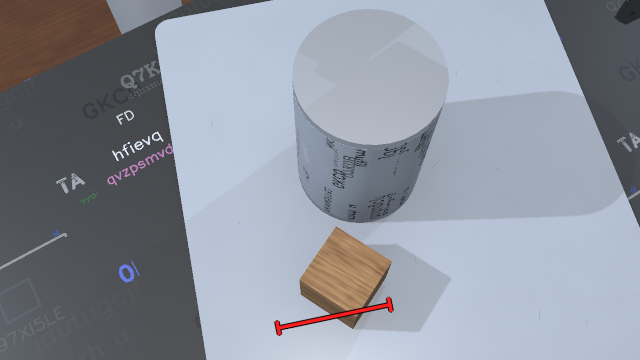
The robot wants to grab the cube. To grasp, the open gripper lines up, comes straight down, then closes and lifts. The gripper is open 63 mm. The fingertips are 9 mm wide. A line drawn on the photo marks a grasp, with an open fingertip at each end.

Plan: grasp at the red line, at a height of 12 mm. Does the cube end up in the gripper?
No.
